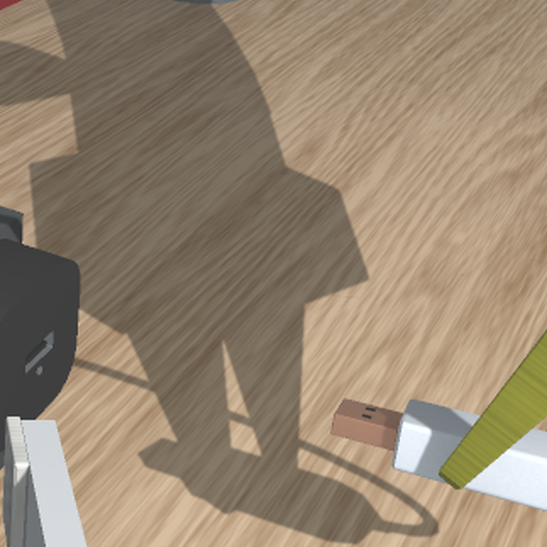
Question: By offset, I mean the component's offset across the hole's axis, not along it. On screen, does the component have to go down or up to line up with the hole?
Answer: Down

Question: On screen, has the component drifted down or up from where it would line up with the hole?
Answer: Up

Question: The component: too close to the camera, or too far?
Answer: Too far

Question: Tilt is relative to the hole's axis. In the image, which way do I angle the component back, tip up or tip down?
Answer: Tip up

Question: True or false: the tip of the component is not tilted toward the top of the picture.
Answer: True
